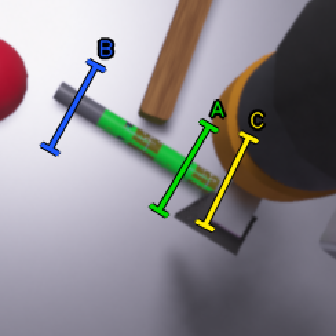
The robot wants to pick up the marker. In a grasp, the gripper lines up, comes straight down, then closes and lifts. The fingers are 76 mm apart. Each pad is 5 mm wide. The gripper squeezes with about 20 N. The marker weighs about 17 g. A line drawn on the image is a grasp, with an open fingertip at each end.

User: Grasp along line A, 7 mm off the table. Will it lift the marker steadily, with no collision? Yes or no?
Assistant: Yes
